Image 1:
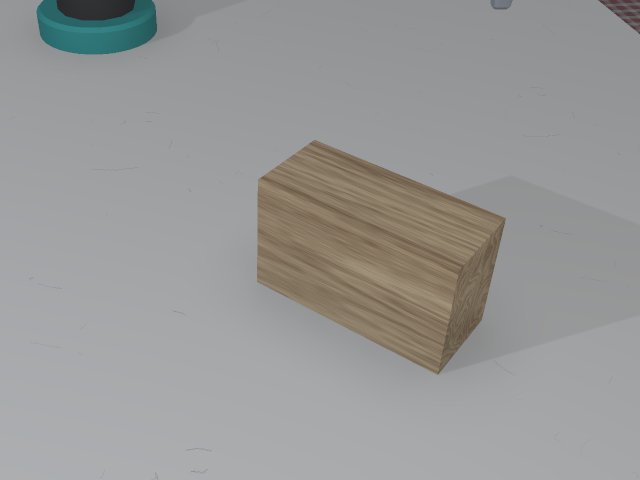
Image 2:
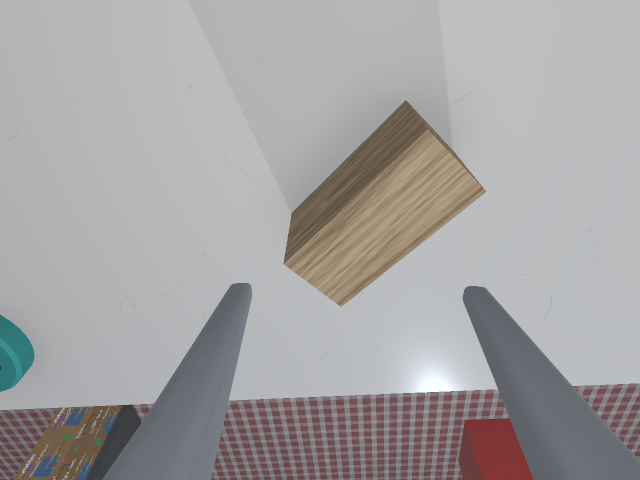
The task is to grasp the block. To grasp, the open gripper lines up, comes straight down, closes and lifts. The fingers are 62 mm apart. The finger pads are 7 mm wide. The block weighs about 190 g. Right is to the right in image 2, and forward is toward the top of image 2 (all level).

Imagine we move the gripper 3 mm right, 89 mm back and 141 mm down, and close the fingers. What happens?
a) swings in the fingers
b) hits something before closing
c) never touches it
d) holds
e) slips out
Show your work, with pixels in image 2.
Open fingertips: [298, 265] and [386, 267]
Their height above the table: 20 mm
Way in: clear.
The fingers overlap it by 44 mm from their tips.
They meet a corner or a slope.
That's too steep for friction to hold.
Answer: e

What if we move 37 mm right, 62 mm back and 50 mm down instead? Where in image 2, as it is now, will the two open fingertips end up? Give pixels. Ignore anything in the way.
[357, 328] and [487, 330]

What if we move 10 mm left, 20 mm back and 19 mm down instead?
[237, 299] and [409, 302]

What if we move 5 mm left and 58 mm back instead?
[252, 415] and [421, 418]

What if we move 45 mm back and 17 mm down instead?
[268, 356] and [429, 358]

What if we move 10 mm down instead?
[257, 270] and [454, 273]

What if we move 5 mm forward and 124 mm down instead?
[286, 142] and [400, 143]

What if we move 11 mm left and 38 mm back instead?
[230, 378] and [411, 381]
